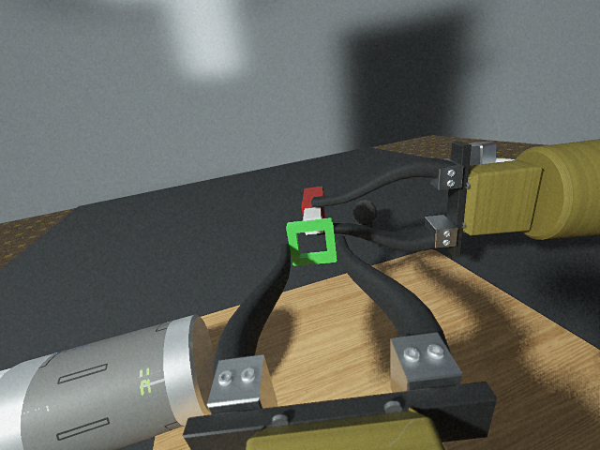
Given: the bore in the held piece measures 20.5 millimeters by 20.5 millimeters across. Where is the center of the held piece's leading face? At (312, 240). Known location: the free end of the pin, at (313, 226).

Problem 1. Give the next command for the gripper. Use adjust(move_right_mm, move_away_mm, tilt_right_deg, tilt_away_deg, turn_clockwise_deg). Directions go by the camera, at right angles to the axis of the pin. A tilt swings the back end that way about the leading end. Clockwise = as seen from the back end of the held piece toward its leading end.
adjust(0.1, 0.6, 0, 0, 0)
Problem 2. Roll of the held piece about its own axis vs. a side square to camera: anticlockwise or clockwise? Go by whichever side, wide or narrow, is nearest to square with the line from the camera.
anticlockwise
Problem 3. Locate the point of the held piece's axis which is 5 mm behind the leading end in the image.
(312, 243)
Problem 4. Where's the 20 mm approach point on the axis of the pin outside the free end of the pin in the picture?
(312, 236)
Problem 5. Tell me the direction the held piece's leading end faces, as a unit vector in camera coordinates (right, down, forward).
[0.07, -0.41, 0.91]
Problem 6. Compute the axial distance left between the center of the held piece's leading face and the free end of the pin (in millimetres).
27.0 mm
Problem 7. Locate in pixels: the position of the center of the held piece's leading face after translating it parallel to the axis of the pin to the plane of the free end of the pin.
(313, 225)
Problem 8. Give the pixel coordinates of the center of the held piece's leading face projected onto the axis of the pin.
(312, 241)
